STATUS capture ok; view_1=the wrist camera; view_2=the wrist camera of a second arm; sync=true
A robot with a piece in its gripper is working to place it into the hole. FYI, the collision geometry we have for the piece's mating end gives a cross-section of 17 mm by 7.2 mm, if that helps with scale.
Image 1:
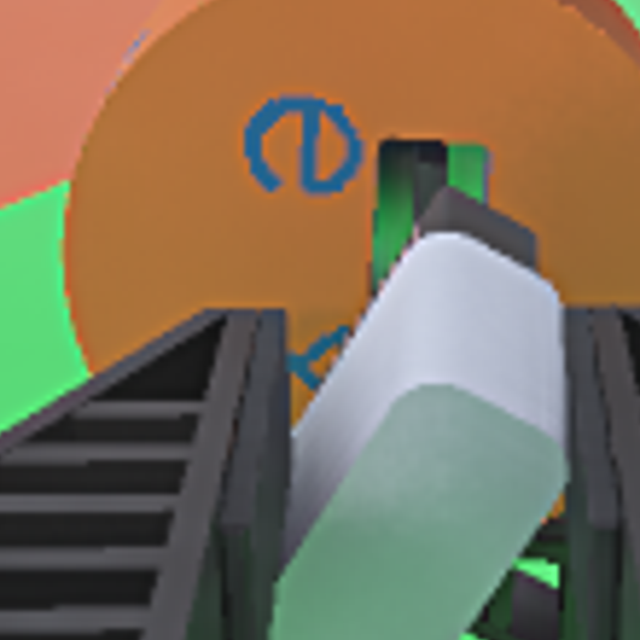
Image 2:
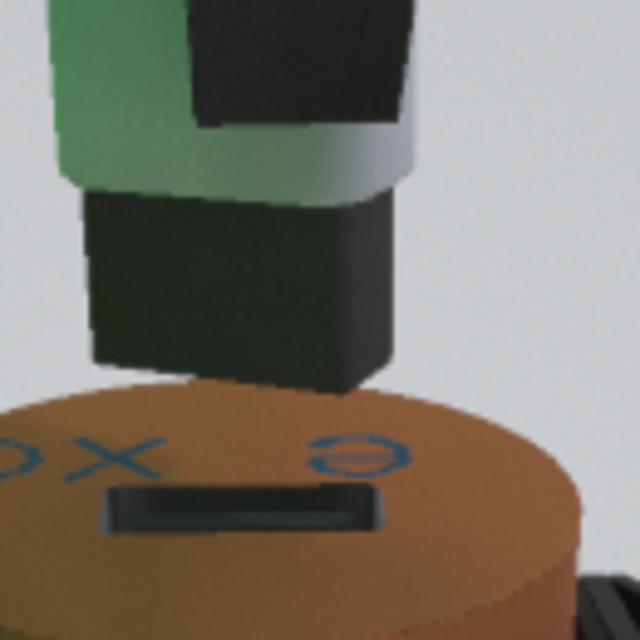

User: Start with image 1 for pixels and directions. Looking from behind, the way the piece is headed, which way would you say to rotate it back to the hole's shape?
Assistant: Counterclockwise.
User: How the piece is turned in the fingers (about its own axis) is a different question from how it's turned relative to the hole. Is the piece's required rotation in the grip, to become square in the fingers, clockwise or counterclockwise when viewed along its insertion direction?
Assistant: Counterclockwise
